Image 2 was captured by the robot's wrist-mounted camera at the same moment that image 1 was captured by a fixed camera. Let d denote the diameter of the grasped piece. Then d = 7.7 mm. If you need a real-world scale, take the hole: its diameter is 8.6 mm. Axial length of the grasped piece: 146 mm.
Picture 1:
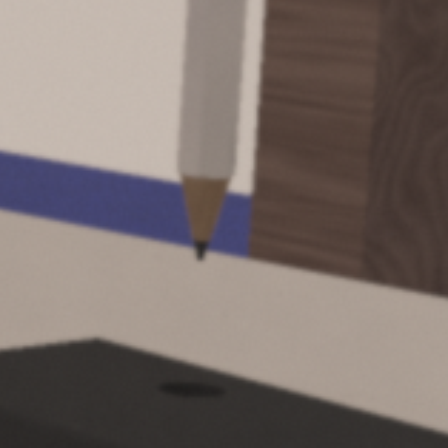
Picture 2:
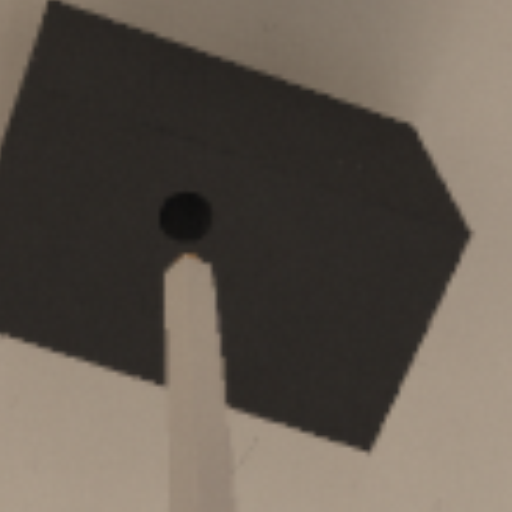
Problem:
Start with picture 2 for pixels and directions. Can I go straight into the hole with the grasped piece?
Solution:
Yes. It's lined up and straight, so guide it straight in.
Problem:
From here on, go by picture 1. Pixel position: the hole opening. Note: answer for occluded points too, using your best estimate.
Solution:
[191, 389]
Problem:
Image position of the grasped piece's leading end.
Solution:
[200, 260]
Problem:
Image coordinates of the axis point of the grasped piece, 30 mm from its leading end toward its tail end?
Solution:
[215, 24]
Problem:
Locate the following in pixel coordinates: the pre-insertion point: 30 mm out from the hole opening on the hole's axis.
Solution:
[206, 156]
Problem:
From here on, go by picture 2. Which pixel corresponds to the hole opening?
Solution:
[186, 217]
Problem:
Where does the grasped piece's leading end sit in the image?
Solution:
[187, 253]
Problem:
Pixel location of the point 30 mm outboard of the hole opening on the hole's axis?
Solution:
[190, 288]
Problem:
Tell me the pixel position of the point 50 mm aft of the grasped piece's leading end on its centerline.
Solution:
[197, 401]
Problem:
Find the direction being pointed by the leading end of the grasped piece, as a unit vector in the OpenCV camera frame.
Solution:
[0.01, -0.40, 0.92]
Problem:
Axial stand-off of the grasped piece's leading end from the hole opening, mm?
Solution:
16.6 mm
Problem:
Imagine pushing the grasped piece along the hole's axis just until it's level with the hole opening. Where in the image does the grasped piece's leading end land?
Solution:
[185, 216]
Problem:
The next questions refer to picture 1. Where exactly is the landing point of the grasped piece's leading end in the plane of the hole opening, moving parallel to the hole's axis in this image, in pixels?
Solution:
[191, 389]
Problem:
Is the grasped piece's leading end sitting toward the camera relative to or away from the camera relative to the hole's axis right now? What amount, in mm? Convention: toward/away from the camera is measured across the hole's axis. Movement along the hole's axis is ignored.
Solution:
away, 0.2 mm
